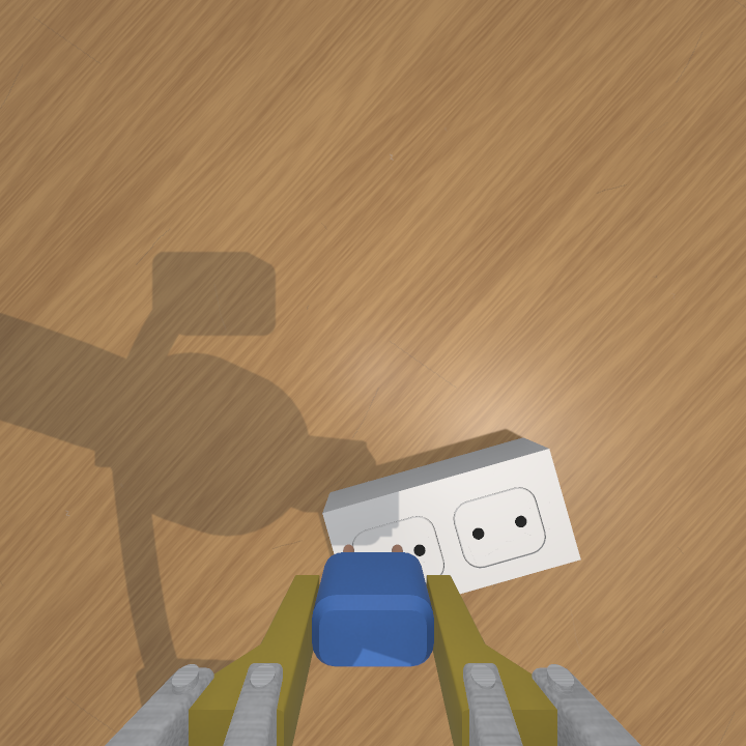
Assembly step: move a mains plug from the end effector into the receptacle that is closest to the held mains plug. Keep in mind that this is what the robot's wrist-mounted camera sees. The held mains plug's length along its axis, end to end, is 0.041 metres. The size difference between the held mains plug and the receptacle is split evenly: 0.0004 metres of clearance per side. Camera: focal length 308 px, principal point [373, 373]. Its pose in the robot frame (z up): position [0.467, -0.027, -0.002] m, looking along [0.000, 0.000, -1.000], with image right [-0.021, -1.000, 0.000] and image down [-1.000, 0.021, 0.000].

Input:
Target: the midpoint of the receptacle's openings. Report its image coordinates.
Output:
[398, 556]

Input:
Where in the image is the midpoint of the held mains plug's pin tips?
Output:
[373, 549]

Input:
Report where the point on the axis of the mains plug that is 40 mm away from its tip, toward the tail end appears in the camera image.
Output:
[373, 636]

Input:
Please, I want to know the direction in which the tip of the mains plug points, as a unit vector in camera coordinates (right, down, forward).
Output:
[0.00, 0.00, 1.00]

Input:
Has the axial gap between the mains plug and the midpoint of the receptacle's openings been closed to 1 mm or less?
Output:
No

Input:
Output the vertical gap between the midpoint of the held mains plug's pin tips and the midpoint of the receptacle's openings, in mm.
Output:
11.1 mm

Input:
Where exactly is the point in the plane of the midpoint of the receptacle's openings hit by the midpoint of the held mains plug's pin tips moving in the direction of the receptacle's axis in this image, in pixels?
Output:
[373, 534]

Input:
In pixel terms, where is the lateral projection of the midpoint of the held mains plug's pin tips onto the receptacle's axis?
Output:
[400, 573]

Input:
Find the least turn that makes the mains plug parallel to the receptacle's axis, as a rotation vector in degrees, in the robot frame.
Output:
[0, 0, 0]

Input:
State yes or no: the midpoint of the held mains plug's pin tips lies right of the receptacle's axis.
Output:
No

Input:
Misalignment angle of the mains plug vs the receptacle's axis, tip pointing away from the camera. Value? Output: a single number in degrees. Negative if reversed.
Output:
0

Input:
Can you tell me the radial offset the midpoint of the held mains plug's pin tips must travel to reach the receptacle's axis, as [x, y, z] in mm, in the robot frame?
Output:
[-9.6, -10.7, 0.0]

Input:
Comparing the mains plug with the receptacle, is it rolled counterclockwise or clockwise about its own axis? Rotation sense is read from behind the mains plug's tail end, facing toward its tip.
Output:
Clockwise

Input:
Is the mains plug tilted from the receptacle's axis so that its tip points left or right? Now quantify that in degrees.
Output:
0°

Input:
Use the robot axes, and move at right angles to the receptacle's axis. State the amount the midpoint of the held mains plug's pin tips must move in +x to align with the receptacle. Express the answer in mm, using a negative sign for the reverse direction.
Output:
-9.6

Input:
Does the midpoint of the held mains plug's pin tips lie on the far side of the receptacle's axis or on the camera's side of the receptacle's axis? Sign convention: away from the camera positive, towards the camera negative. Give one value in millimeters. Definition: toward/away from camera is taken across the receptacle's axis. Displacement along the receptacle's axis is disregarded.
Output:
-10.2

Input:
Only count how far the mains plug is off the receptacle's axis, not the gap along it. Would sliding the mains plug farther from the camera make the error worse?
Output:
No

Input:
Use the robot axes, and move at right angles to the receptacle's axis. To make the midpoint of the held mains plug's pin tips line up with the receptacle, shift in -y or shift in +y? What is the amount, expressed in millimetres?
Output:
-y, 10.7 mm

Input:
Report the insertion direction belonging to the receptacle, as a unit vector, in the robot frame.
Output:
[0.00, 0.00, -1.00]
